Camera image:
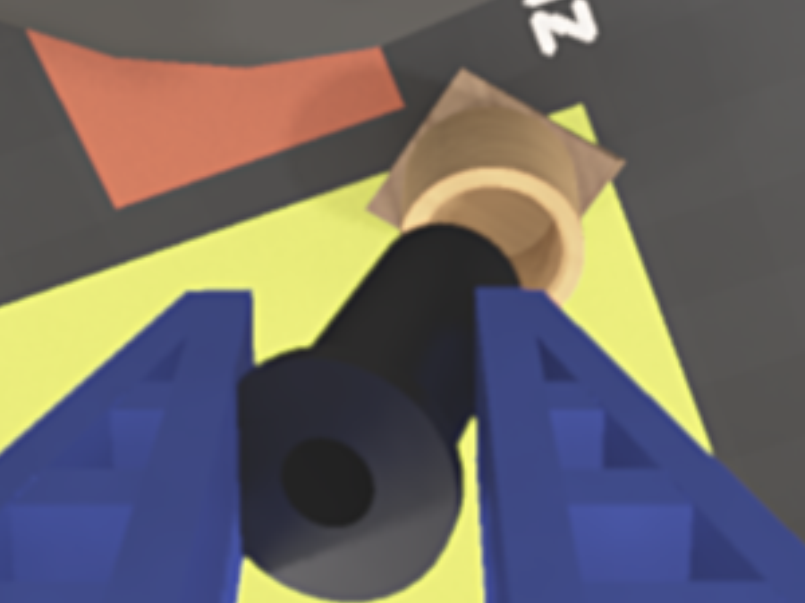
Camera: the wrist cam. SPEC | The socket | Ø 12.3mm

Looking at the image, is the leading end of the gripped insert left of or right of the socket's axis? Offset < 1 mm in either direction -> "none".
Left
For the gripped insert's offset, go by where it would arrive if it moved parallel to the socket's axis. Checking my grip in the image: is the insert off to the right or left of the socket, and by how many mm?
Left, 3.6 mm
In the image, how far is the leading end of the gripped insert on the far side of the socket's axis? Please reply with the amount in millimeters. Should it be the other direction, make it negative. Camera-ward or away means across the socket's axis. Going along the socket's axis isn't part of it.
-6.5
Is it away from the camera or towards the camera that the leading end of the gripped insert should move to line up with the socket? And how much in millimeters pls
6.5 mm away
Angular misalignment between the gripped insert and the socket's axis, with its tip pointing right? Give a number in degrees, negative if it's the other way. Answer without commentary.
14
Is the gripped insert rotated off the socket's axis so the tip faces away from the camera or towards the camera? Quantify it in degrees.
6° away
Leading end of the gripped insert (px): (447, 295)
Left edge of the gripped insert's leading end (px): (372, 288)
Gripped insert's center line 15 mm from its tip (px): (390, 384)
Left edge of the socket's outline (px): (420, 253)
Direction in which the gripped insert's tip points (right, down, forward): [0.27, -0.22, 0.94]
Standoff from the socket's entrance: 18.6 mm
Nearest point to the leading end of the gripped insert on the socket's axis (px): (495, 371)
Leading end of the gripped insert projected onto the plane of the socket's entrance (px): (449, 185)
